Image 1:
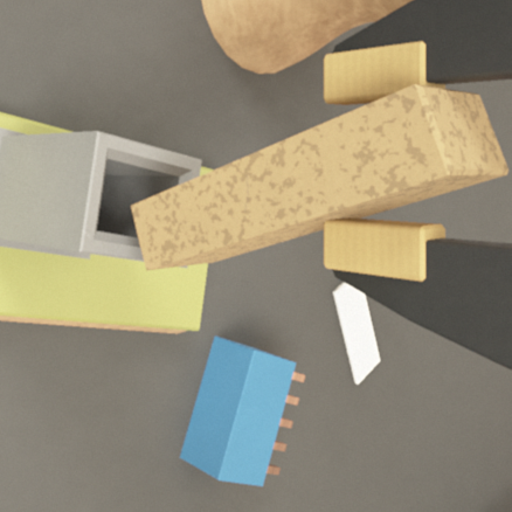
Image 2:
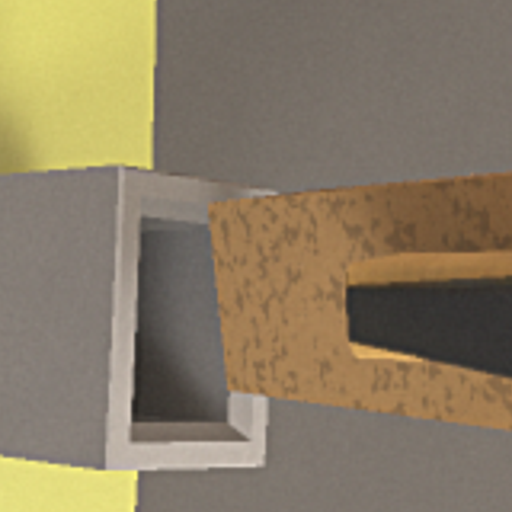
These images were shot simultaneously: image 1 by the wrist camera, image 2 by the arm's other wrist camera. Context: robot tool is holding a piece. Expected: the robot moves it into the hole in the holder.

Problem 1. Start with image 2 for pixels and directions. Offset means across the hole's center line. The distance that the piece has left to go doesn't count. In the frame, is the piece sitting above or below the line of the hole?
Above

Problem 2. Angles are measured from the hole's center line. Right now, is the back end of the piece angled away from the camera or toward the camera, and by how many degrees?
Toward the camera, 19 degrees

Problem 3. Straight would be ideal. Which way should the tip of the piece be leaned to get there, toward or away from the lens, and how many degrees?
Toward the lens, 19°

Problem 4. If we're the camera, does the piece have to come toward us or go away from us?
toward us

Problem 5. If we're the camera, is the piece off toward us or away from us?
away from us

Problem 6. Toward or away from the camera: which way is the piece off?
Away from the camera

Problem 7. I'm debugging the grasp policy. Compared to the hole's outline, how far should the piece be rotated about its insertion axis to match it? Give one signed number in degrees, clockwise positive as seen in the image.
11°
